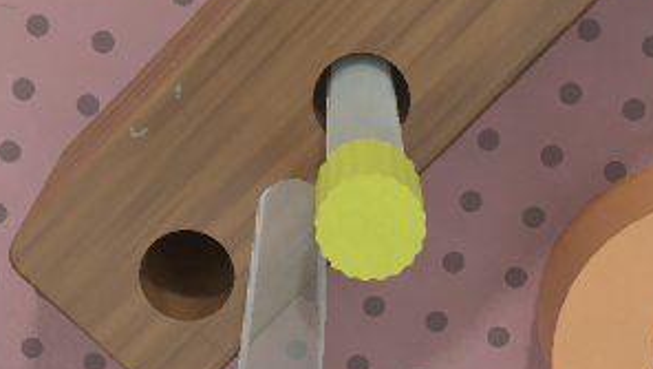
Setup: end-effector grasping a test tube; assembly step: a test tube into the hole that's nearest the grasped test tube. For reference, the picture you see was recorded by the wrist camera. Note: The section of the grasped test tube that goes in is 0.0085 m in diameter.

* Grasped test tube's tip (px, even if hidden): [292, 208]
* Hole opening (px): [186, 275]
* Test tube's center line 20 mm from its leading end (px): [287, 279]
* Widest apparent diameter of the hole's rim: 96 px
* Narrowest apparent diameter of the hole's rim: 90 px
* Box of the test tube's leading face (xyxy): [261, 179, 324, 237]
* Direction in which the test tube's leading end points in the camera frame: [0.01, -0.37, 0.93]
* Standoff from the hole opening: 10 mm
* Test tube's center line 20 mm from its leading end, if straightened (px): [289, 257]
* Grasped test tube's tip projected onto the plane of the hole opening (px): [294, 186]
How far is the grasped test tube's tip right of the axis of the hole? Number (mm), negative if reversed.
12
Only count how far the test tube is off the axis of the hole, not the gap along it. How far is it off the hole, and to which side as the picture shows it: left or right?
12 mm to the right
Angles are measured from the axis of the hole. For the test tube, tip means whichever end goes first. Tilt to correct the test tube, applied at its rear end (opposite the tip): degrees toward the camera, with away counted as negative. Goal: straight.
7°
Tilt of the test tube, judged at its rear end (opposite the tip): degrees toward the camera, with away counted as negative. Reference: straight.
-7°
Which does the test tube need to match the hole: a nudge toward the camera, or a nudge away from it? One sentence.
It needs a nudge away from the camera.
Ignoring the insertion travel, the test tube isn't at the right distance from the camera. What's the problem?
It's too close to the camera.
